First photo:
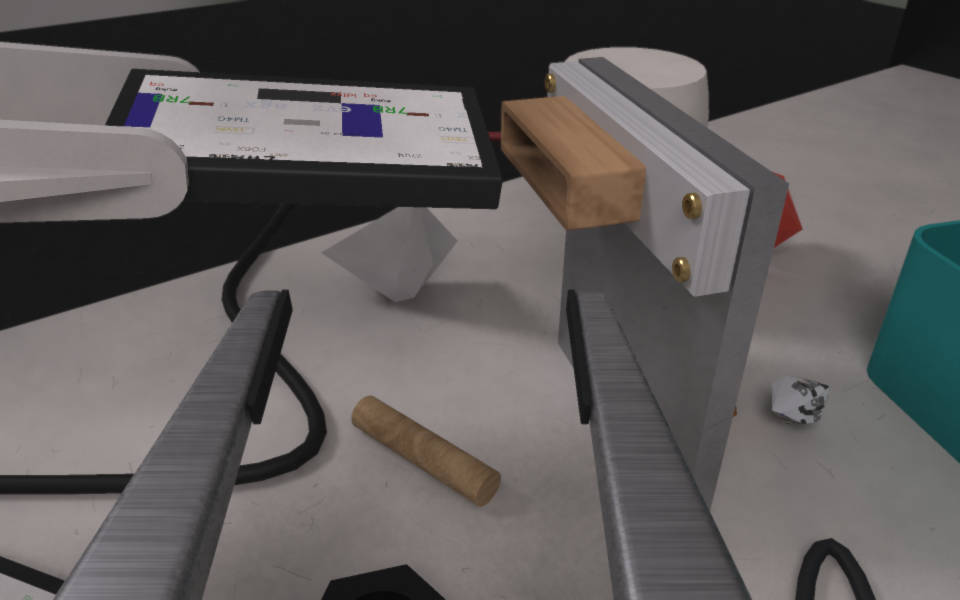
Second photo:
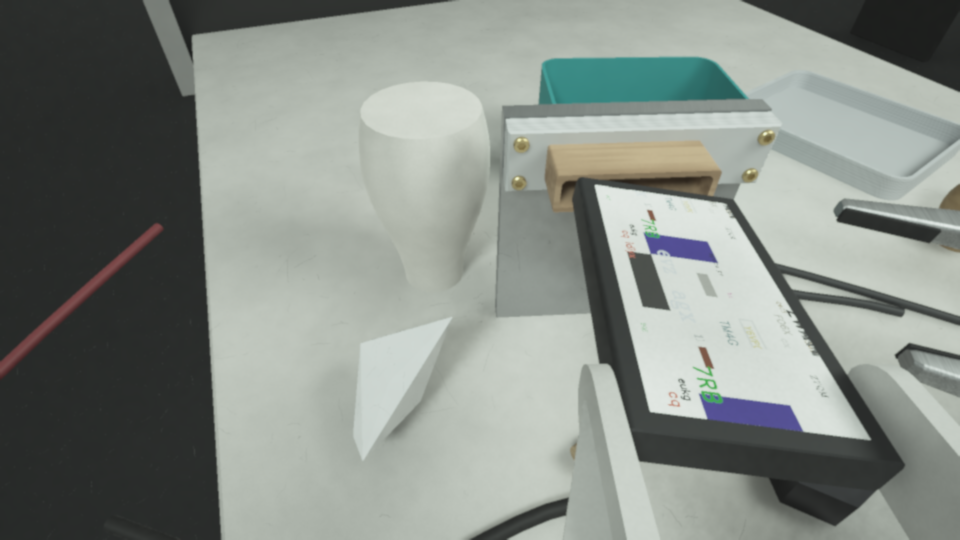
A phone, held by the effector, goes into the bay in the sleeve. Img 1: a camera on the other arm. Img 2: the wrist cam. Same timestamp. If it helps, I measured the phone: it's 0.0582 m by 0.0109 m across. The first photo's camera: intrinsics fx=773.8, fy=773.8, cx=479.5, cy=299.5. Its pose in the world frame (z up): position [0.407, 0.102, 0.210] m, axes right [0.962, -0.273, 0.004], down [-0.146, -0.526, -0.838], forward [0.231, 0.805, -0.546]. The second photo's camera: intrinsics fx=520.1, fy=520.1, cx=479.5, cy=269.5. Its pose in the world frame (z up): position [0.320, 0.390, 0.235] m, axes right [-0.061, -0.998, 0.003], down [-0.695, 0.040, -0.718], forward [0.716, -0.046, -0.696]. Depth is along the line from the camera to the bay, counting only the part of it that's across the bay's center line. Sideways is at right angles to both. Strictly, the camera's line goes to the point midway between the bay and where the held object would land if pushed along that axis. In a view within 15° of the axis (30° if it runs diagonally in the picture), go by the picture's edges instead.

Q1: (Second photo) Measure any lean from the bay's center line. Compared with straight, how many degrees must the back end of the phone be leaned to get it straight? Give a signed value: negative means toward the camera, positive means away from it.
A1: +8.5°
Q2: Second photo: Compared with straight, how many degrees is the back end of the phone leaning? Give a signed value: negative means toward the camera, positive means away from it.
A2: -8.5°
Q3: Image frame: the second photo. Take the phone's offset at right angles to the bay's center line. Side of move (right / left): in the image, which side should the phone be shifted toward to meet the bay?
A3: Left
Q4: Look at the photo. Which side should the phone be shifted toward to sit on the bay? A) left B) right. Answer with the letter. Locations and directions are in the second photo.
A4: A
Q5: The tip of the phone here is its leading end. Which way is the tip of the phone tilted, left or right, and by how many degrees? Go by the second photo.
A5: Right, 2.5 degrees
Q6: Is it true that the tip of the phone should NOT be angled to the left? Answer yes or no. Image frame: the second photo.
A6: no
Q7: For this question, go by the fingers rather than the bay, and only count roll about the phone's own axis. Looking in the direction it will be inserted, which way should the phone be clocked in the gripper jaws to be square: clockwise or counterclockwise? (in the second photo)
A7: Counterclockwise
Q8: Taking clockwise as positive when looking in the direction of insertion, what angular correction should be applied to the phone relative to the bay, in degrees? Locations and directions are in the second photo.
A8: -7.4°
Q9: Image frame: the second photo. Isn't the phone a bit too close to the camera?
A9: Yes
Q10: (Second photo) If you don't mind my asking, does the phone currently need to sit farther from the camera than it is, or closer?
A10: farther
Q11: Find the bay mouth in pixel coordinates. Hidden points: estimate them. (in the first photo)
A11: [531, 160]
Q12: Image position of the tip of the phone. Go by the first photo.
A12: [484, 144]
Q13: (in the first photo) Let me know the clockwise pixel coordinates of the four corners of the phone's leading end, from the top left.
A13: [473, 87], [503, 178], [497, 209], [470, 115]
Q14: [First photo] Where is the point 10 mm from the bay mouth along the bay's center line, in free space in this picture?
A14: [501, 163]
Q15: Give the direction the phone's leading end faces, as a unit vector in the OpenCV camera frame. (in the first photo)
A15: [0.98, 0.00, 0.19]
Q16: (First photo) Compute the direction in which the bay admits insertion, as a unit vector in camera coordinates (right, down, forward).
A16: [0.96, -0.15, 0.23]
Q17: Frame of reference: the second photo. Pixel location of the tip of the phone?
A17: [652, 200]
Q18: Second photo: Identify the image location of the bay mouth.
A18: [635, 191]
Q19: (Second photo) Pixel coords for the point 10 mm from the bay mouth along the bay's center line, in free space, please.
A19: [642, 207]
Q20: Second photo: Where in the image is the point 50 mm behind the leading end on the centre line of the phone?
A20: [688, 288]
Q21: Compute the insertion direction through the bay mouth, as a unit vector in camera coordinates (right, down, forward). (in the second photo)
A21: [-0.06, -0.70, 0.72]
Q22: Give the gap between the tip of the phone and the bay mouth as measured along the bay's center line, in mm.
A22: 16 mm
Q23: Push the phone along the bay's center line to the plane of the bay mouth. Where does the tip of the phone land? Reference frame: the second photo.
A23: [640, 176]
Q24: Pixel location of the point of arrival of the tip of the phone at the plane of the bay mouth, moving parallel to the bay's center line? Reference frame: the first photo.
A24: [533, 139]
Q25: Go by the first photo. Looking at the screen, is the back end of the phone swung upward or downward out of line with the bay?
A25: upward
